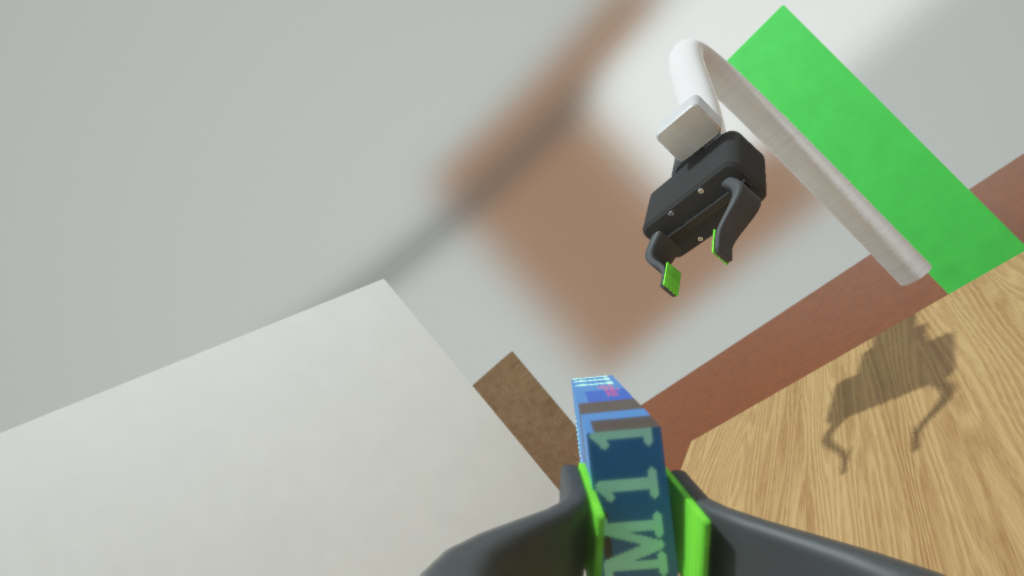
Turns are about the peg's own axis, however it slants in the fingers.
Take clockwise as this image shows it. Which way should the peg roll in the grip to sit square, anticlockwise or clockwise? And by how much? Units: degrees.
Clockwise, 9 degrees
